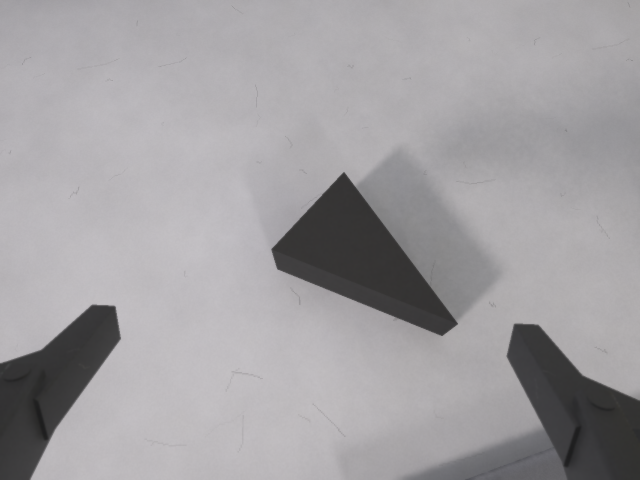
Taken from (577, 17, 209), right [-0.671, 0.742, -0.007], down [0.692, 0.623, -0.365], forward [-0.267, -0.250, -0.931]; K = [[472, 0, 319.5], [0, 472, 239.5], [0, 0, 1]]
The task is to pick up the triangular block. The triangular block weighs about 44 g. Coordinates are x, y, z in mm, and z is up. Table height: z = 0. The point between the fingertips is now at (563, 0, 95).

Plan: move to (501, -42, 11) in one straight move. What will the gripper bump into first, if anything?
Nothing

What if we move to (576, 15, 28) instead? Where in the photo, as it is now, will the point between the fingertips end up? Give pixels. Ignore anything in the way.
(321, 421)

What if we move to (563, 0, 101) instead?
(311, 326)

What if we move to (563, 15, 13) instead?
(343, 393)

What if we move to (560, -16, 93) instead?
(273, 282)

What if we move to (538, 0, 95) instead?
(378, 258)

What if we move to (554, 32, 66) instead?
(415, 399)

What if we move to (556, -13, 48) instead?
(300, 316)
